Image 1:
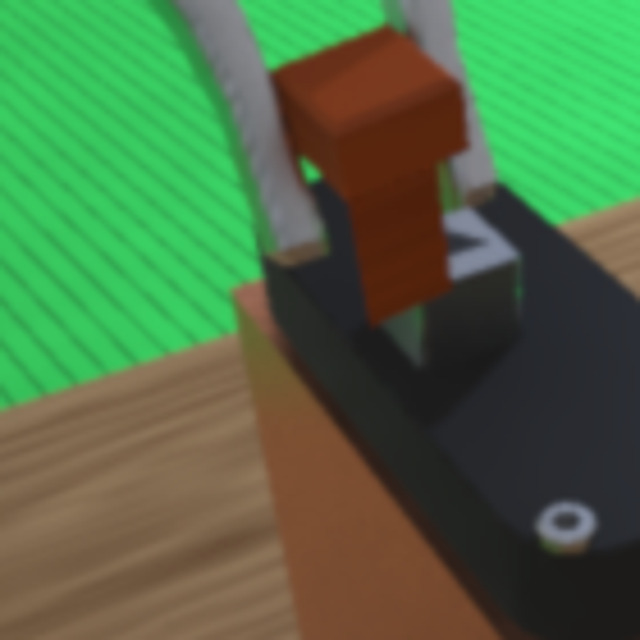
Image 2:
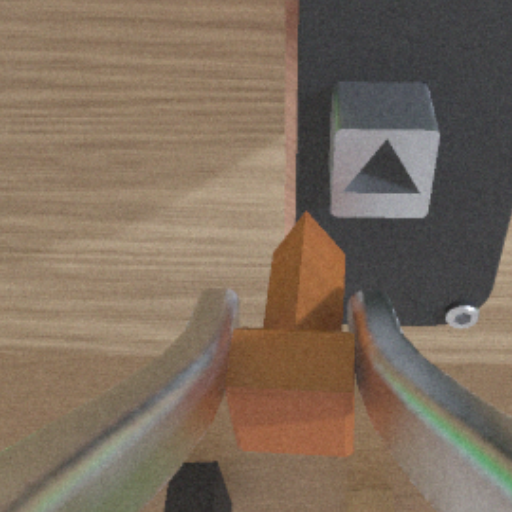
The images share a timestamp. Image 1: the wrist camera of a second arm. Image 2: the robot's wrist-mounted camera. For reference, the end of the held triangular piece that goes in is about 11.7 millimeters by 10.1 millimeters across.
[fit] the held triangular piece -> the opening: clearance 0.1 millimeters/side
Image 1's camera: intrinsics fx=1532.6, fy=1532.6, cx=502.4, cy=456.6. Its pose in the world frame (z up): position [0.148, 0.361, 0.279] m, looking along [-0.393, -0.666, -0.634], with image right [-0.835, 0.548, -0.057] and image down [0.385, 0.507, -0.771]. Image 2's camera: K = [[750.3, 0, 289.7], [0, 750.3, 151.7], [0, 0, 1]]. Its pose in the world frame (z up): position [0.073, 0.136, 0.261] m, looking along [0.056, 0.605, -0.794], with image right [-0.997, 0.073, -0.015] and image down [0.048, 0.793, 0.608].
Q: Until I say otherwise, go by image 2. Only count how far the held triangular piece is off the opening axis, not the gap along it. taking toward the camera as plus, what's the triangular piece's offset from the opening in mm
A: -10 mm
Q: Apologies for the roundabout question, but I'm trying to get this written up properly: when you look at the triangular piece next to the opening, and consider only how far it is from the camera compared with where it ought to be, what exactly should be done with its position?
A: Move it closer to the camera
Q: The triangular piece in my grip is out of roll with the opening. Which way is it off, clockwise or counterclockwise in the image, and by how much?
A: Counterclockwise, by 3°.
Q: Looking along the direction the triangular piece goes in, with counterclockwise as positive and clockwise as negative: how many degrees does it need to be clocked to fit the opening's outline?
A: -3°
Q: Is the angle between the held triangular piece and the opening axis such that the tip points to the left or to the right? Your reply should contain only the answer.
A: Right
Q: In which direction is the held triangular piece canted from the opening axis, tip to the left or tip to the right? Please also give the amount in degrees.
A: Right, 5°
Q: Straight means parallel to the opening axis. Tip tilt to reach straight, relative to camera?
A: 5° away from the camera.
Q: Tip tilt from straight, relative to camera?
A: 5° toward the camera.
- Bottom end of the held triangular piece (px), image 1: (398, 295)
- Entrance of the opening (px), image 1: (439, 244)
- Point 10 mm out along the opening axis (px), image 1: (432, 176)
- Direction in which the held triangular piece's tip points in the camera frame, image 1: [0.07, 0.69, 0.72]
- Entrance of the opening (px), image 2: (383, 175)
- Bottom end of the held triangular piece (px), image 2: (308, 238)
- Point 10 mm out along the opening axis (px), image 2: (389, 220)
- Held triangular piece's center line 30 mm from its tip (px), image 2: (292, 416)
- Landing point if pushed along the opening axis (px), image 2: (308, 228)
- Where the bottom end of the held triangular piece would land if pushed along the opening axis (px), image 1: (400, 310)
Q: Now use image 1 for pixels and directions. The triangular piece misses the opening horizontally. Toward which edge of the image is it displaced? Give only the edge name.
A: left
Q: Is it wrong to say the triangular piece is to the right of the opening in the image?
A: Yes
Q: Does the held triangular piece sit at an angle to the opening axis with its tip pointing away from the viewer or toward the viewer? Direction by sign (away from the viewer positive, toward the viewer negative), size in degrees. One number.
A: 7
